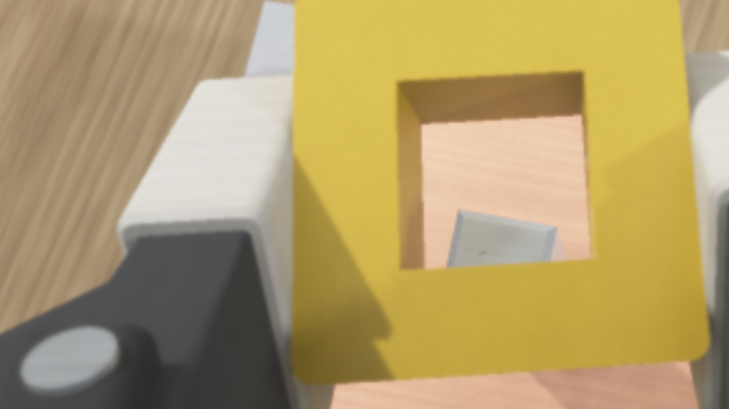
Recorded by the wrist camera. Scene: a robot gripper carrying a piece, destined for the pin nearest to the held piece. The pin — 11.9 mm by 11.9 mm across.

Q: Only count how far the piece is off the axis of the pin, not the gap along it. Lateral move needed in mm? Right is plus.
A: -3.7 mm
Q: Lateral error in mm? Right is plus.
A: 3.7 mm
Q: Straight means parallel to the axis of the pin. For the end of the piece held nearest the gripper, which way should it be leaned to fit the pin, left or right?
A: left
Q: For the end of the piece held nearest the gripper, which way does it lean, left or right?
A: right
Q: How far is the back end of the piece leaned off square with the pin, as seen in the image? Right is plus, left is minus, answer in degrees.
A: 2°
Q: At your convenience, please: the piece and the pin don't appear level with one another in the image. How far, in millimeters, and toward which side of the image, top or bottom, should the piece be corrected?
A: Toward the bottom, 2.8 mm
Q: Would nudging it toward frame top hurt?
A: Yes
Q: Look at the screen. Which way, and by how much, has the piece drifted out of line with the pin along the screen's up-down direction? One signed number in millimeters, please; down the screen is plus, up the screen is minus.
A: -2.8 mm
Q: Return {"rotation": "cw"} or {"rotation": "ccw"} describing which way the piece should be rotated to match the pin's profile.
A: {"rotation": "cw"}
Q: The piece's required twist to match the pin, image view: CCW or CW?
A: CW
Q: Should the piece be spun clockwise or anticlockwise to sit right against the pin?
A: clockwise
